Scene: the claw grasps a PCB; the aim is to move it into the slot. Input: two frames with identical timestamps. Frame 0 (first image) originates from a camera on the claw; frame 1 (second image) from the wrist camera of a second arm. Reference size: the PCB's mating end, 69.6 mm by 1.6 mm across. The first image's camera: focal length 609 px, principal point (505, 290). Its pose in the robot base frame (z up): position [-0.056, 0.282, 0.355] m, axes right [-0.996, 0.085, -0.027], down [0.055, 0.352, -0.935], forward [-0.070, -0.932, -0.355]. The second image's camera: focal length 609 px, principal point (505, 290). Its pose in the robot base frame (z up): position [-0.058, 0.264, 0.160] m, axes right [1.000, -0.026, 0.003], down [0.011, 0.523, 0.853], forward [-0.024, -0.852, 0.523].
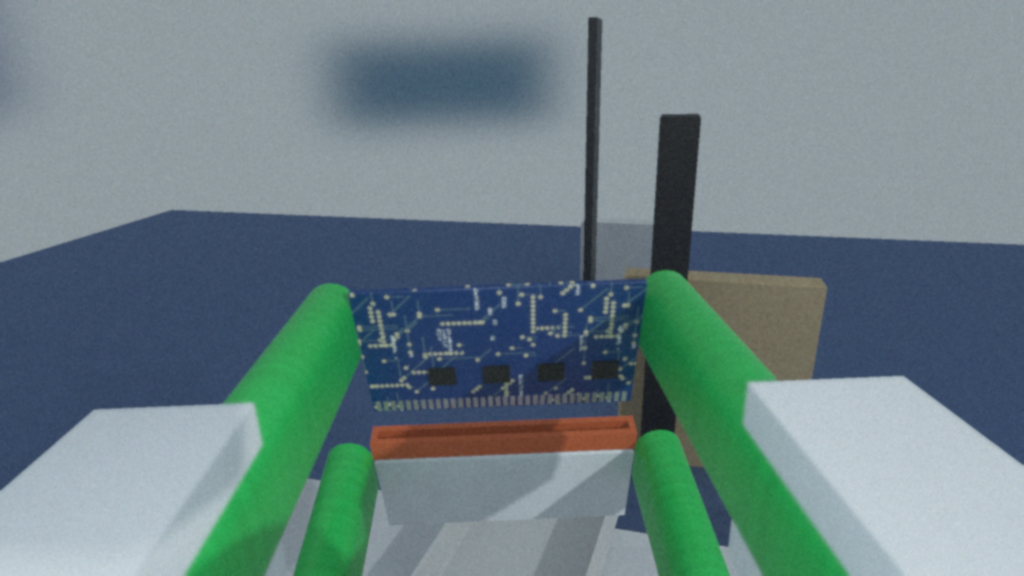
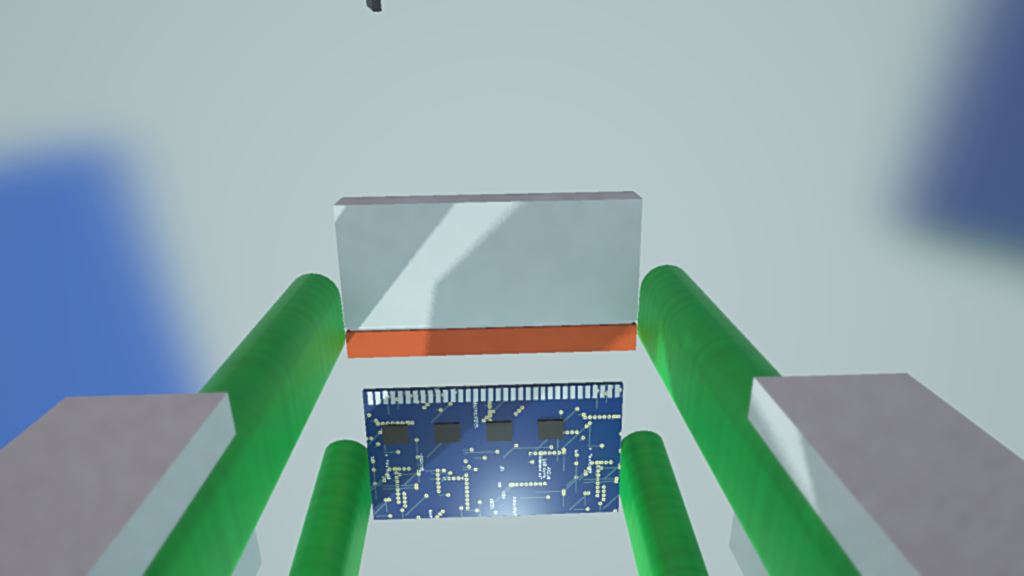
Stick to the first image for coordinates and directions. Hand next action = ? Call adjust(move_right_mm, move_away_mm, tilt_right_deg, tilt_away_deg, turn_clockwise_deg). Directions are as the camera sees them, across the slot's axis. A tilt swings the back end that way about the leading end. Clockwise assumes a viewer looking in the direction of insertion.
adjust(0.0, 0.0, 0, 0, 0)

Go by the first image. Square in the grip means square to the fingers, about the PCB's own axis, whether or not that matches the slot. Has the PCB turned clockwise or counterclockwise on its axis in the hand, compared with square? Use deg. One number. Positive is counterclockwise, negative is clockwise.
0

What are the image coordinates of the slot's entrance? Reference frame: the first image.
(503, 429)

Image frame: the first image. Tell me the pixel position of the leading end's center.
(502, 404)

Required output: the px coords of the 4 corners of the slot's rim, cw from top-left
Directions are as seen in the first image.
(379, 431), (627, 420), (629, 428), (377, 439)

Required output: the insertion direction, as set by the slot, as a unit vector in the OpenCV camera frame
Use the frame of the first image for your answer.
[0.02, 0.80, 0.60]

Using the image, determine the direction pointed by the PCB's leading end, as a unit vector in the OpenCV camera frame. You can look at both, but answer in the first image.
[0.02, 0.80, 0.60]

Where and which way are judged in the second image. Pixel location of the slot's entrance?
(492, 349)

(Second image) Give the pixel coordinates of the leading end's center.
(493, 385)

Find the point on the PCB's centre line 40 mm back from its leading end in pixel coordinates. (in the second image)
(496, 514)

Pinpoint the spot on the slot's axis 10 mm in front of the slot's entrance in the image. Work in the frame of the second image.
(493, 384)

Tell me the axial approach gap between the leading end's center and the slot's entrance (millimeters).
10.3 mm

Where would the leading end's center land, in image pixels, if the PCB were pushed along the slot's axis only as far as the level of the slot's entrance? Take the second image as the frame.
(492, 349)

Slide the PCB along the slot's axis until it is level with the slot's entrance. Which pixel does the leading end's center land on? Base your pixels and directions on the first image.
(503, 429)
